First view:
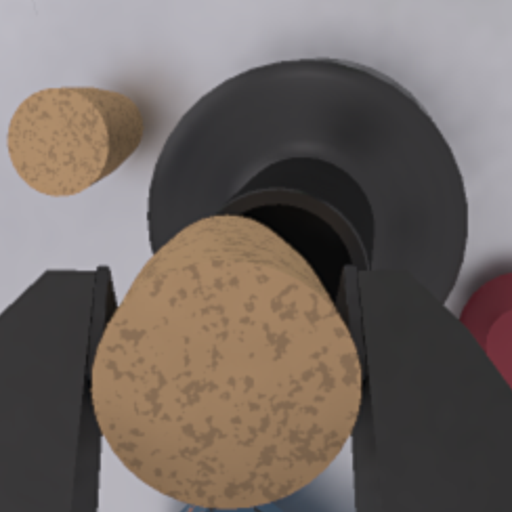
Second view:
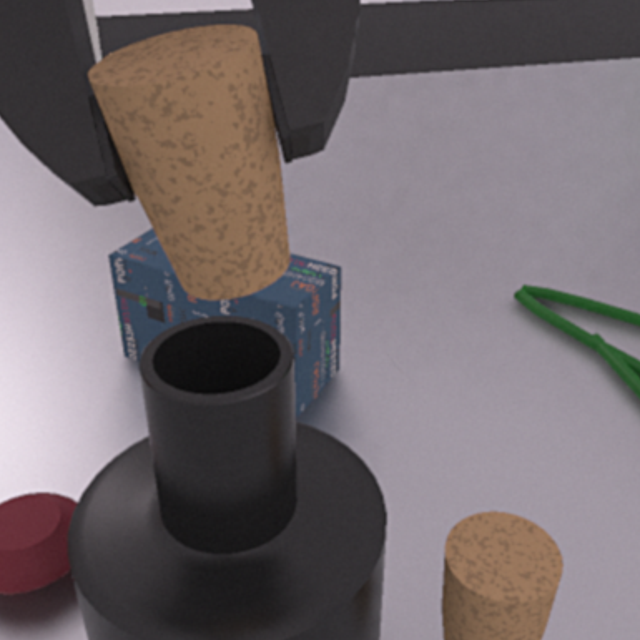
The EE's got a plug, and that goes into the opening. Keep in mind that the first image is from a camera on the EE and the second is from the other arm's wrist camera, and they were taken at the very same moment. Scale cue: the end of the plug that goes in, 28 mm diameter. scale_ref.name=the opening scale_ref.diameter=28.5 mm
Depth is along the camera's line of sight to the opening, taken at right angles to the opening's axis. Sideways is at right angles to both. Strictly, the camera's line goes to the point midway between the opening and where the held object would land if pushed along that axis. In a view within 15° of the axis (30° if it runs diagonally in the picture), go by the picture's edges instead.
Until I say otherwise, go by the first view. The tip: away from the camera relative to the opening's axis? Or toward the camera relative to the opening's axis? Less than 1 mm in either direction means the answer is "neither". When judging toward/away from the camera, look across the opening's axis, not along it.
toward

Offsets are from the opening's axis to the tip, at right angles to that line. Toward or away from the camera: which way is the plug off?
Toward the camera

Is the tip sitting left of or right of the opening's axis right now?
left

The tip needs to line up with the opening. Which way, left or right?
right

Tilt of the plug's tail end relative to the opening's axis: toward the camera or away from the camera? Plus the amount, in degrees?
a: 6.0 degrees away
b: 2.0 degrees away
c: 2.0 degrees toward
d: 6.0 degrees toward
d

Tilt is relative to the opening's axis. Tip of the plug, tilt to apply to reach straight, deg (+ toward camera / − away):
6.0°

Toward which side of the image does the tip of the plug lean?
Left

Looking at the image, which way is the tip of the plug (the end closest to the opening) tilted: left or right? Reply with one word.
left
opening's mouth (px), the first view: (278, 278)
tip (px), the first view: (226, 285)
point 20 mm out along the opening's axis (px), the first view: (262, 310)
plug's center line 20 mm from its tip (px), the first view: (226, 324)
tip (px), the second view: (235, 268)
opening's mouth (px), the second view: (217, 355)
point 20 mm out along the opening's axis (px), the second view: (210, 277)
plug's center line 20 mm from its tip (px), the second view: (209, 179)
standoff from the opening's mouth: 24.8 mm
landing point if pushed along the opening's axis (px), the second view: (242, 367)
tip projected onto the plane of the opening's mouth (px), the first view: (251, 248)

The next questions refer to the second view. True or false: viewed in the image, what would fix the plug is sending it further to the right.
False

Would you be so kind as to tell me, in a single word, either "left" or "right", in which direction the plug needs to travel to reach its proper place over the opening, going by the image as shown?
left
